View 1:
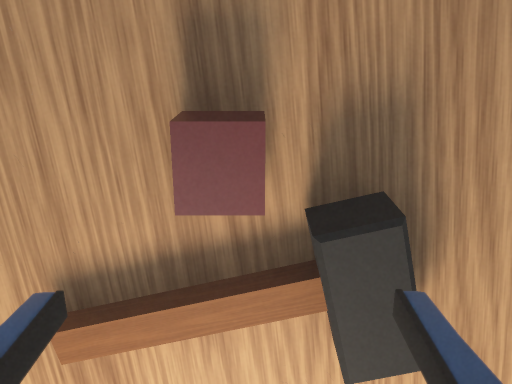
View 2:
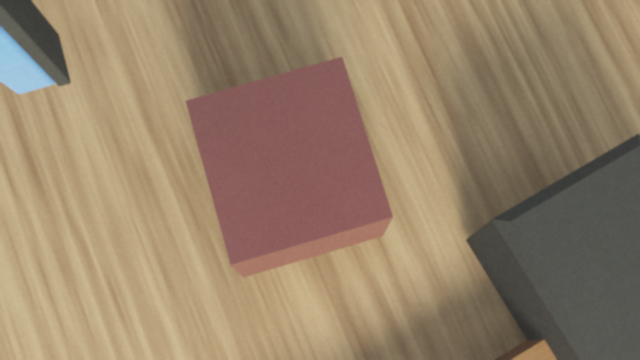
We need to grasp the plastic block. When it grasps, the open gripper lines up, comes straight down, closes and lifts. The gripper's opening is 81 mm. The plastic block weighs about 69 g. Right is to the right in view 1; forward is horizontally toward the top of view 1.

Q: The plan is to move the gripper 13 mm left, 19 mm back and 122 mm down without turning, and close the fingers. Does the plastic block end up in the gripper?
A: Yes.

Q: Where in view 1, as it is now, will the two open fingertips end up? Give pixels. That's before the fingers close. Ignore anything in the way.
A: (142, 208) and (297, 207)
